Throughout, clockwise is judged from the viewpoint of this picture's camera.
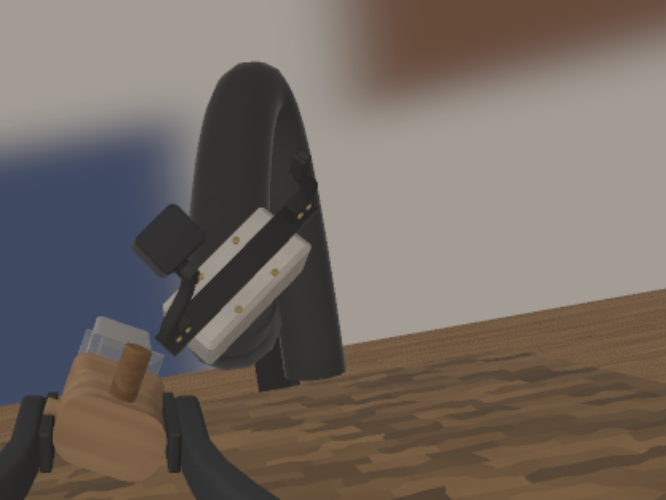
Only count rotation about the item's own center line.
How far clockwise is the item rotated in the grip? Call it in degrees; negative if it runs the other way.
18.8
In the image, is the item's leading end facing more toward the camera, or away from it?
away
